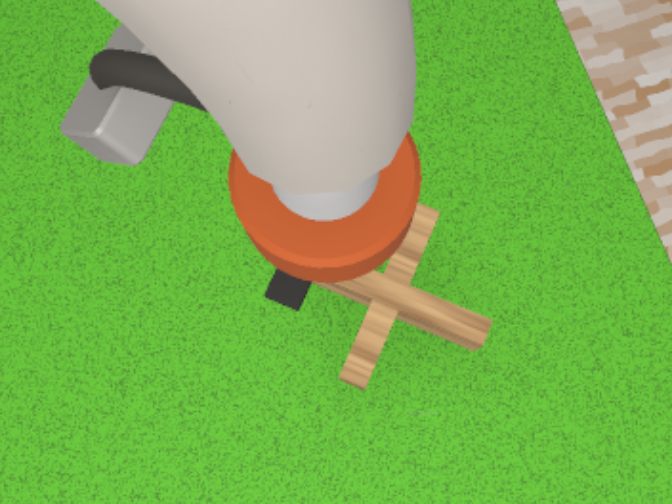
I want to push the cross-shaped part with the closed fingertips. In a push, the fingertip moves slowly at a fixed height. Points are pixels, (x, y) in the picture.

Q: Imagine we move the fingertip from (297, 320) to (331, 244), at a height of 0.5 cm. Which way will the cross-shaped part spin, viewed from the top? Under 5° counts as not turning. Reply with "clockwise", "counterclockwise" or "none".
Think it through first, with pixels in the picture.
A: In the picture, it goes mostly up.
The center of mass is at (389, 296).
The push's line passes left of the center of mass.
Pushing up, left of the center of mass, turns it clockwise.
Answer: clockwise
